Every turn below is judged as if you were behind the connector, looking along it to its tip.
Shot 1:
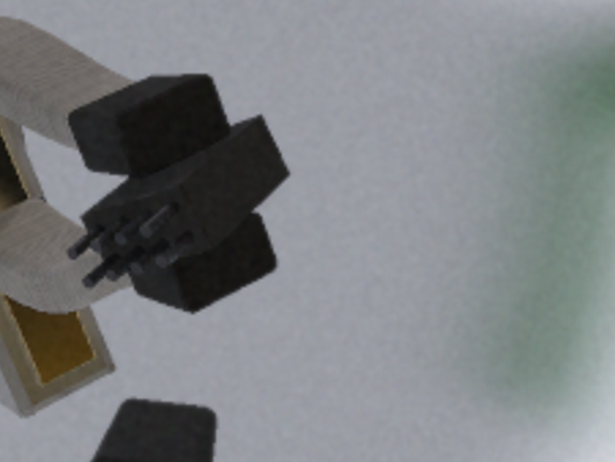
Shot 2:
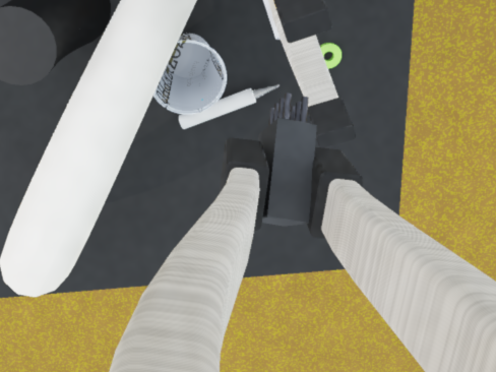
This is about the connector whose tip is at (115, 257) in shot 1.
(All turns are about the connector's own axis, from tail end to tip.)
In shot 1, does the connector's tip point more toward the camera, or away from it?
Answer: Toward

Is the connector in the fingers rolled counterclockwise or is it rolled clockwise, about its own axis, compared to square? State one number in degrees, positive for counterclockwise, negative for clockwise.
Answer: -6

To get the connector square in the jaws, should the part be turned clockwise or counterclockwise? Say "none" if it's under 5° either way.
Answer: Counterclockwise
